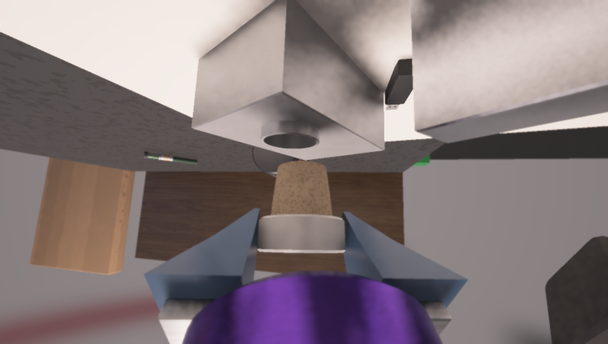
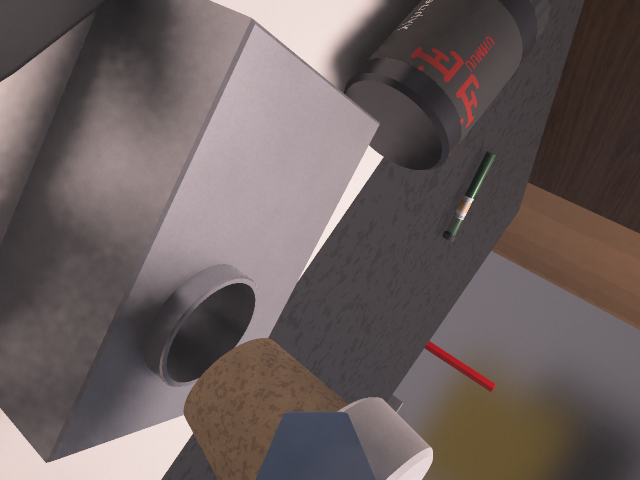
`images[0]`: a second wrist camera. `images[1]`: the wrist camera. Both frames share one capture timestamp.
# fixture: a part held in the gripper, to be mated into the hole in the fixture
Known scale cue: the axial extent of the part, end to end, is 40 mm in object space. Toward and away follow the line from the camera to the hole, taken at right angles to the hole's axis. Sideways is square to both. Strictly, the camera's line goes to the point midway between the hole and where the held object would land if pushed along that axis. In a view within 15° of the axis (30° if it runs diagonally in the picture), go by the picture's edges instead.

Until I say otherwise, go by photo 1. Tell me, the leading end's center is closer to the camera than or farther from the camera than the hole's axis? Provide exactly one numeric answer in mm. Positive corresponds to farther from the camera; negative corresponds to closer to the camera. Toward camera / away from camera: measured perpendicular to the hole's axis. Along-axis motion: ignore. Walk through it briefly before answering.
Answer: Photo 1: leading end at [301, 169], hole at [290, 142]
Photo 2: leading end at [233, 381], hole at [214, 333]
Let g be the gap along the axis, d the offset away from photo 1's camera, and s the offset to the right in photo 1
s ≈ 7.0 mm
In photo 1 it looks 13.5 mm out along the axis: 0.96 g + 0.27 d - 0.01 s = 13.5
In photo 2 it looks 5.5 mm across the axis (down is positive): -0.97 d - 0.25 s = 5.5
Solving: g = 16.2 mm, d = -7.5 mm
Final answer: -7.5
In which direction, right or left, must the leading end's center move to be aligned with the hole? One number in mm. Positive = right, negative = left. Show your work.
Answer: Leading end at [301, 169], hole at [290, 142]
Gap along the axis ≈ 16.1 mm
Pushed straight in, it lands at [303, 138]
Its miss has a component of 12.9 px right
Scale that way ≈ 1.85 px/mm
Offset = 12.9 / 1.85 = 7.0 mm
Final answer: -7.0
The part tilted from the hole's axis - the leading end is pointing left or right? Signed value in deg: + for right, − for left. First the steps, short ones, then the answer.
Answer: Leading end at [301, 169]
30 mm back along its center line: [301, 228]
If it were straight, that would be at [299, 228]
The difference has a component of 1.3 px right
At about 2.05 px/mm, that's 1.3 / 2.05 = 0.6 mm
Its rear end leans asin(0.6 / 30) = 1° that way, so its leading end points left
Final answer: -1
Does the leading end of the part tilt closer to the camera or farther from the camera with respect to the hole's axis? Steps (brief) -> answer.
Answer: If it were straight, the part would be seen about 81° from end-on
It's seen about 72° from end-on
Its rear end leans 81 - 72 = 9° closer to the camera, so its leading end points farther from the camera
Final answer: farther
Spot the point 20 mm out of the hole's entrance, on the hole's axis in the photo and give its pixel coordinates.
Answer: [288, 177]
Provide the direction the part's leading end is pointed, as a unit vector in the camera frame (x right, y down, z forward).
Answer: [0.01, -0.96, 0.30]
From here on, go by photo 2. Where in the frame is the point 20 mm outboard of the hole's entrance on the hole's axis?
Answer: [272, 380]
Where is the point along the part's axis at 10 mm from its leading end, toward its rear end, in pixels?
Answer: [260, 414]
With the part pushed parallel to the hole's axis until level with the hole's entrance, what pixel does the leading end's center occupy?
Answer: [185, 340]
